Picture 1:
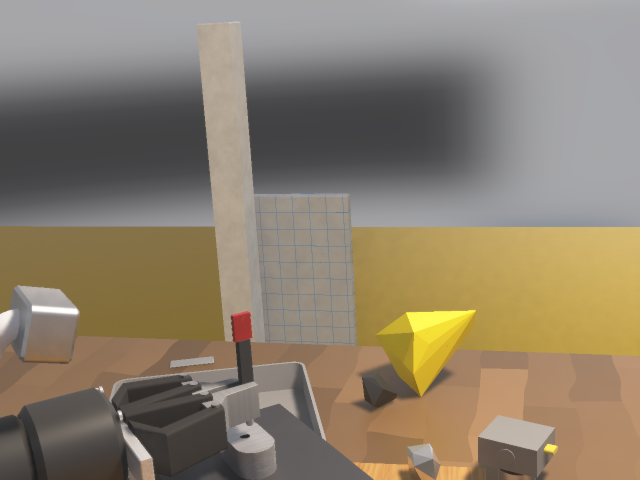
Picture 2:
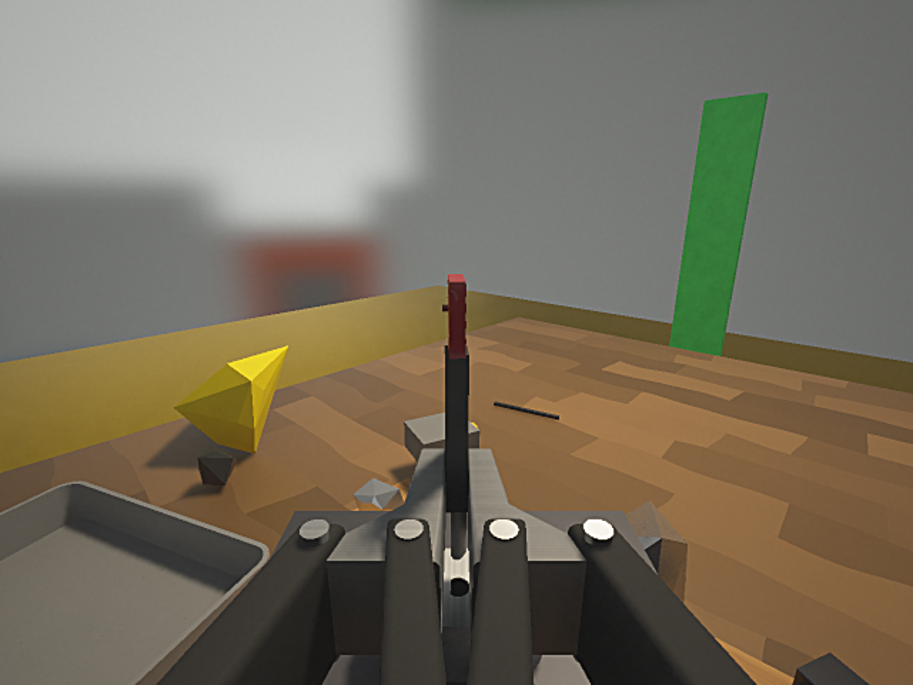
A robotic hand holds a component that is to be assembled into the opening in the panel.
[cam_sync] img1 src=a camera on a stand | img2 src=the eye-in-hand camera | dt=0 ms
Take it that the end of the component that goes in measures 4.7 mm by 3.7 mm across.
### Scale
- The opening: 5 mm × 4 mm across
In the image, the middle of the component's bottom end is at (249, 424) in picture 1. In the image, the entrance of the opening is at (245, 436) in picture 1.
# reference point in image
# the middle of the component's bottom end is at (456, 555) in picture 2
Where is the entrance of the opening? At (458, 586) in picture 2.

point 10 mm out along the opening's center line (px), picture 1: (243, 419)
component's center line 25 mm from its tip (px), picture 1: (246, 383)
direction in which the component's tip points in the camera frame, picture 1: [0.06, 0.97, 0.25]
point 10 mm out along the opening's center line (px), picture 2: (458, 551)
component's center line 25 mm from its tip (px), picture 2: (456, 461)
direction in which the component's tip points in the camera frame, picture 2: [0.00, 0.96, 0.29]
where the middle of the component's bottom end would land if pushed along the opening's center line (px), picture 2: (456, 574)
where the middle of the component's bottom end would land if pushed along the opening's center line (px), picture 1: (250, 434)

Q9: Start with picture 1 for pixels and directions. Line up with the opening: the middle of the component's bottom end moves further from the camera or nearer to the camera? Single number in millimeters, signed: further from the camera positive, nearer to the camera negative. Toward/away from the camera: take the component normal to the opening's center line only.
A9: -2

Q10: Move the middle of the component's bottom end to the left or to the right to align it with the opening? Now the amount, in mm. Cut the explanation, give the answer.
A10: 3 mm left

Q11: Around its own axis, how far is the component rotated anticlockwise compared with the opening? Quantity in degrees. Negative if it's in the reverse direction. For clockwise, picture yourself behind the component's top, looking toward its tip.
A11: 2
